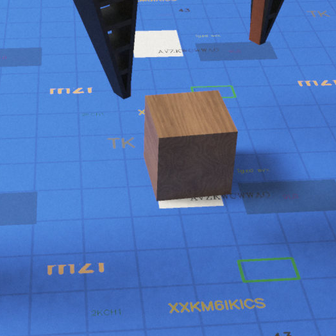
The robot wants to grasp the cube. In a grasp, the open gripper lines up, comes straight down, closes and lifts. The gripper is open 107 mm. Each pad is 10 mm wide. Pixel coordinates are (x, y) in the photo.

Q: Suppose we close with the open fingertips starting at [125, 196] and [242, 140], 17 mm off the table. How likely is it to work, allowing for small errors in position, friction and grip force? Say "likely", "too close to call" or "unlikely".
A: likely
